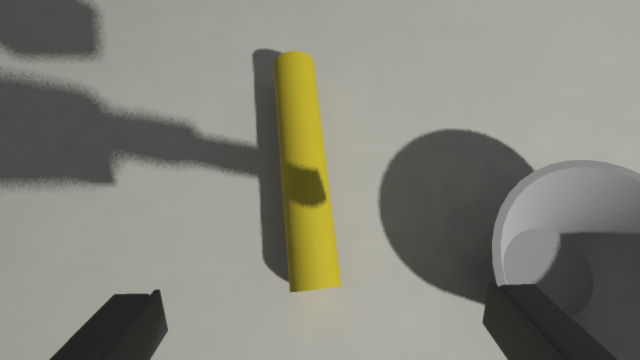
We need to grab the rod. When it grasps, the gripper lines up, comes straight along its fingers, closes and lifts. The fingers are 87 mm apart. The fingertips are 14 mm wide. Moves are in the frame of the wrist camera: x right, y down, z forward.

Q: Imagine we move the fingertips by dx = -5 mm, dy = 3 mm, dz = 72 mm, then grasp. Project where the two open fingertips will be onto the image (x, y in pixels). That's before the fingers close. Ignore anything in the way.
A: (226, 254) and (398, 250)

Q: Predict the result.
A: It's held firmly, and lifts cleanly.

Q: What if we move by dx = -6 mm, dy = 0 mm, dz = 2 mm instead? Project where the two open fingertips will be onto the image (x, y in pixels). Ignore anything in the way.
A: (148, 307) and (461, 299)
